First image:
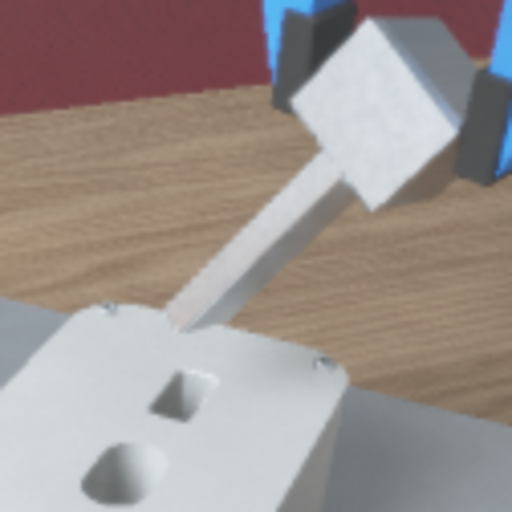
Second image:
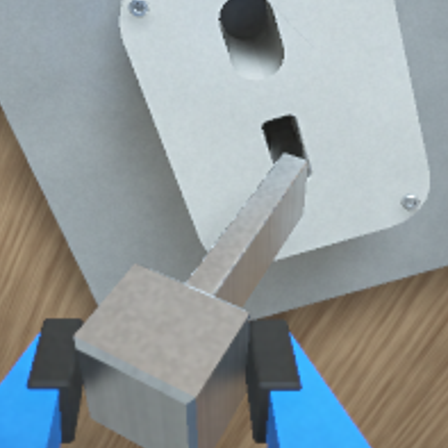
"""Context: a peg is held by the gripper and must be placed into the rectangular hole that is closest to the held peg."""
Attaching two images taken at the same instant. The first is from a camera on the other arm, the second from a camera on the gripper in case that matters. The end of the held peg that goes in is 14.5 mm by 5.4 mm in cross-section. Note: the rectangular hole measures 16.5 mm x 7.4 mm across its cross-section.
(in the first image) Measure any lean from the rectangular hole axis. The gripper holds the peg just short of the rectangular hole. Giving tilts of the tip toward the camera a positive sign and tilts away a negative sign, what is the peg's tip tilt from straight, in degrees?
-10°

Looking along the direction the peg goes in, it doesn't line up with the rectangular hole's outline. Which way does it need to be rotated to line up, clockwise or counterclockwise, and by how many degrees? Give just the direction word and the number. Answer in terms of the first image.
counterclockwise 20

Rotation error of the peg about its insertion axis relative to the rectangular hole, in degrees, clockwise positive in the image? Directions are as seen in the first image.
+20

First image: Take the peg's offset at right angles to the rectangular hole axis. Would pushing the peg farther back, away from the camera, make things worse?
No

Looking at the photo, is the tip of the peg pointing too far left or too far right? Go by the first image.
It's pointing too far left.

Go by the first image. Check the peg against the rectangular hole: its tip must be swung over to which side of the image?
Right
